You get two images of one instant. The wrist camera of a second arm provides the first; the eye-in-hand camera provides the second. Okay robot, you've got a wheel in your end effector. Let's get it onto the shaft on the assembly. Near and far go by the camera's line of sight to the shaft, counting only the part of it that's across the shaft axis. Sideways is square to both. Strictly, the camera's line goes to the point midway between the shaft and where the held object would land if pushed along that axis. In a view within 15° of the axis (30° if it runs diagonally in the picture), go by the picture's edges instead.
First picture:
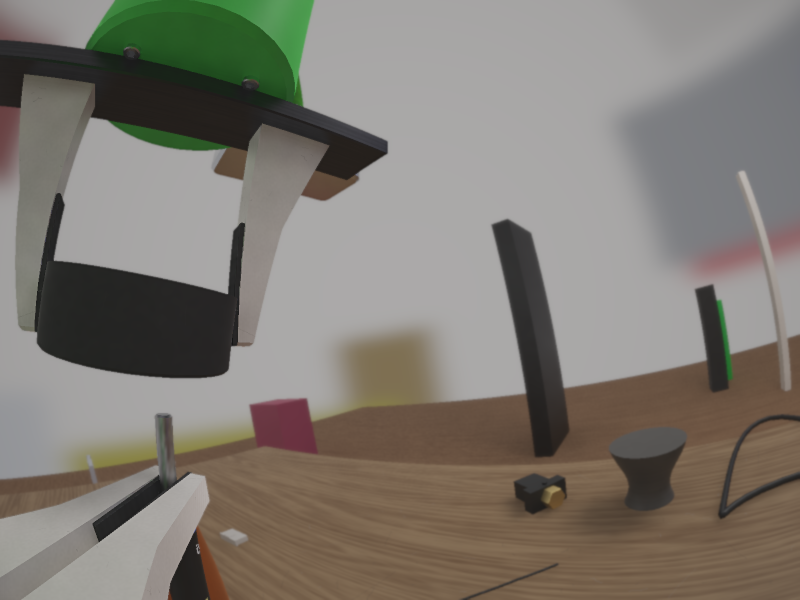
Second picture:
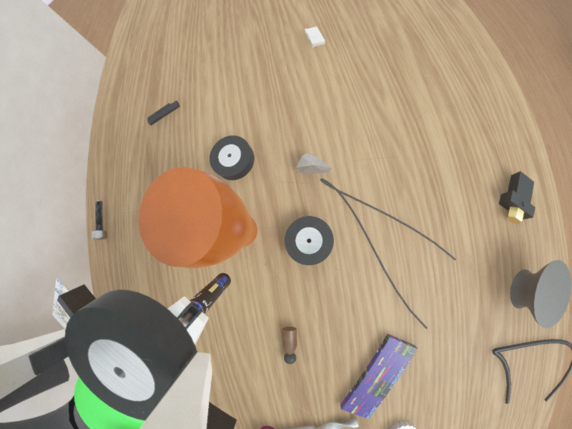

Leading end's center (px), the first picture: (132, 357)
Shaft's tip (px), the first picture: (163, 414)
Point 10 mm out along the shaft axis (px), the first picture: (162, 371)
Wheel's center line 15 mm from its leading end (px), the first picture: (140, 292)
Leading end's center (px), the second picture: (139, 346)
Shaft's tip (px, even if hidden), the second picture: (170, 335)
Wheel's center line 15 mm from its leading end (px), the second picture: (122, 369)
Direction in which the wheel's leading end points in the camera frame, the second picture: [-0.06, -0.08, 0.99]
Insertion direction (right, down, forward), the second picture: [0.00, 0.01, 1.00]
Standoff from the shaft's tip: 12.7 mm
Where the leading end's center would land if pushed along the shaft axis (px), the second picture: (154, 333)
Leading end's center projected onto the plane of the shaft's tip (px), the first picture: (133, 413)
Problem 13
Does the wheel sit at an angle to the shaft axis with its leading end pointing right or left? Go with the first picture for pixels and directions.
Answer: Left
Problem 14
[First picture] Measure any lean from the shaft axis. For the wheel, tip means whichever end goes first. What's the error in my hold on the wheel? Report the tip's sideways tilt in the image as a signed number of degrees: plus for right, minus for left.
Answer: -4°
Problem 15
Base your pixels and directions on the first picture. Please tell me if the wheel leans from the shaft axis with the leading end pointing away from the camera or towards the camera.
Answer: Away
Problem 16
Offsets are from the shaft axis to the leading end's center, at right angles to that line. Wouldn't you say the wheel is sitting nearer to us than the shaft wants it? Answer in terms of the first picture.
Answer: Yes
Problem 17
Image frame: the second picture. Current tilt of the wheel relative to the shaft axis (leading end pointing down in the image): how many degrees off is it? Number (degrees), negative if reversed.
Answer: -6
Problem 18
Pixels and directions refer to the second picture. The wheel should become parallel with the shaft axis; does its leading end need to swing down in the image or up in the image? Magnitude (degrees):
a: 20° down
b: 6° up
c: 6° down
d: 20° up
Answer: c
